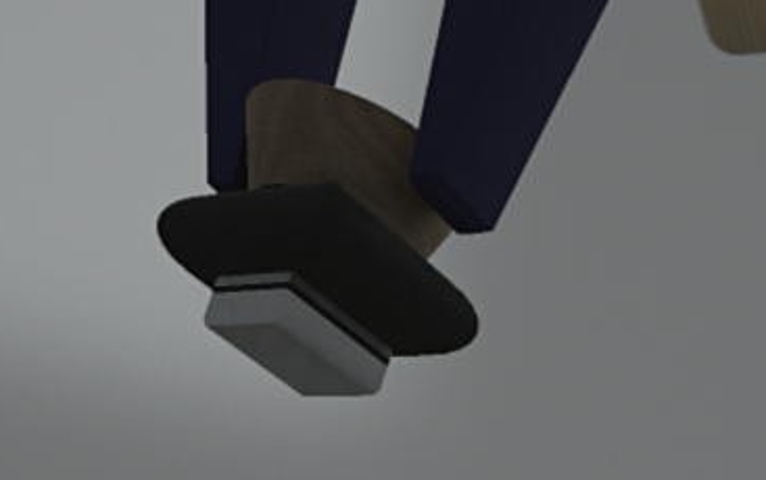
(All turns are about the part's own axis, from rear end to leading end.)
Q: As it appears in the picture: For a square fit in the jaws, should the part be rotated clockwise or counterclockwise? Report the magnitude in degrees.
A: 9.8 degrees clockwise
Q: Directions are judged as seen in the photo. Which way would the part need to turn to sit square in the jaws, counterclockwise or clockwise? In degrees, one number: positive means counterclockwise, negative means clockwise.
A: -9.8
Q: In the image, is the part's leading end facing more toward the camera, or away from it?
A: Toward
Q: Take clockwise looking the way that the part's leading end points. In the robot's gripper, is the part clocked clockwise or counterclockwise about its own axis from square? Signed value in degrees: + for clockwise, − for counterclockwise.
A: 9.8
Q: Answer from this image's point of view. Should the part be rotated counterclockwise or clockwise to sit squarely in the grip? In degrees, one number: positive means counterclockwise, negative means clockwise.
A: -9.8
